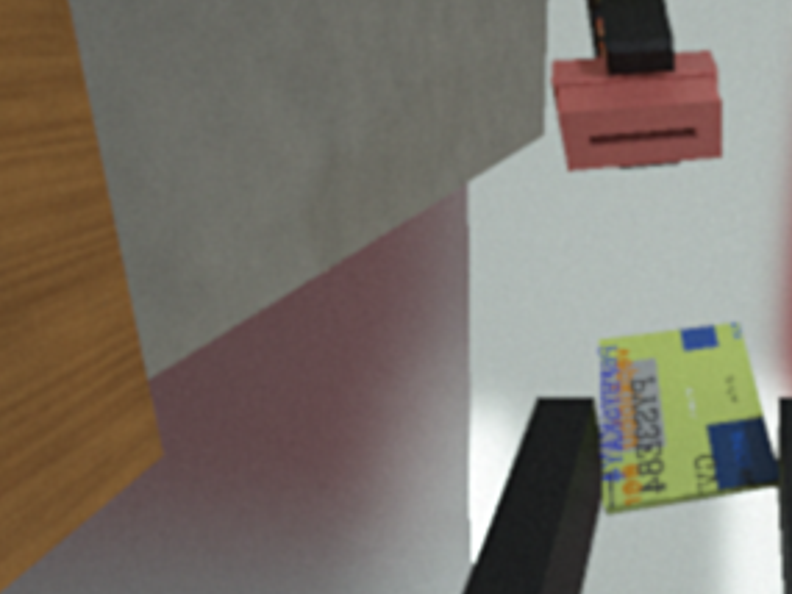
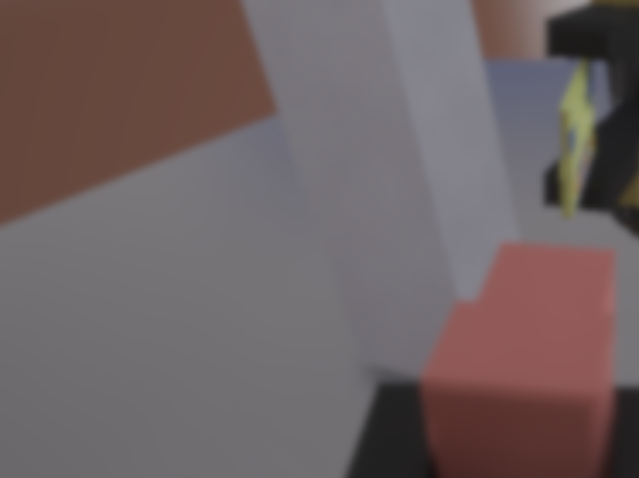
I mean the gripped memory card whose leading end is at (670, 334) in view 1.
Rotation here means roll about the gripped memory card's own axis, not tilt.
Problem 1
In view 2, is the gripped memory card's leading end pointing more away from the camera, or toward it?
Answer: Toward
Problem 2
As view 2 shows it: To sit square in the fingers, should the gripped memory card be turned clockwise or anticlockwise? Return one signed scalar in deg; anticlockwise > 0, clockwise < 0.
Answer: -1
